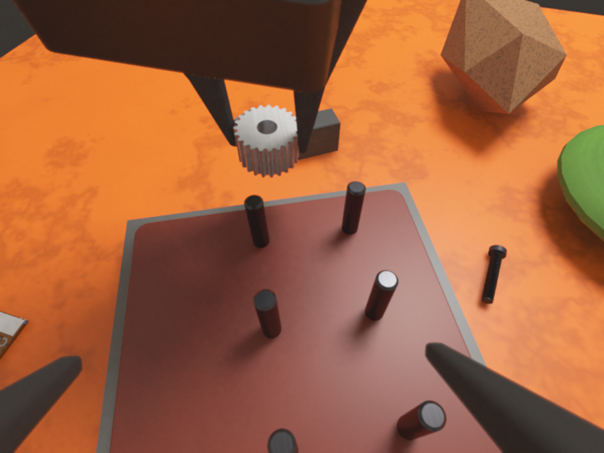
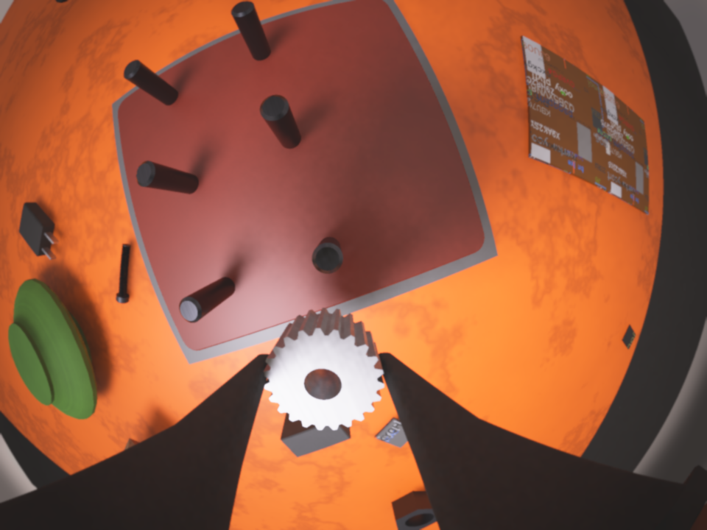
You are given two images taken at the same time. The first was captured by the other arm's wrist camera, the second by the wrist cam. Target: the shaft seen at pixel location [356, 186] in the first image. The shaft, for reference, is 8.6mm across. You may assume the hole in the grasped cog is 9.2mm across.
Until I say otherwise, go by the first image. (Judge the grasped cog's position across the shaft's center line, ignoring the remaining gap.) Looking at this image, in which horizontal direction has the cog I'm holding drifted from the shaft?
To the left.

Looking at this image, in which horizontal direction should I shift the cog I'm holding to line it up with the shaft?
To the right.

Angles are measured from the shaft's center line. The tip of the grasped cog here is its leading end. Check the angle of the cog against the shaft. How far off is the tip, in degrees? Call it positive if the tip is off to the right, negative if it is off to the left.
-2°

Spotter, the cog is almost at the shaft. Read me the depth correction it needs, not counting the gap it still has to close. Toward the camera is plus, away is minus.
+19 mm

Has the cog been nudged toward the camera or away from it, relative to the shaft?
Away from it

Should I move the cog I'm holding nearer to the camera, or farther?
I should move it nearer.

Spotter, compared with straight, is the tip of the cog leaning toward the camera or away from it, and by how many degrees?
Away from the camera, 2°

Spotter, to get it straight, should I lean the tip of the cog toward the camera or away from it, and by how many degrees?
Toward the camera, 2°

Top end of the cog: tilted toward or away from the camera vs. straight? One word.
toward
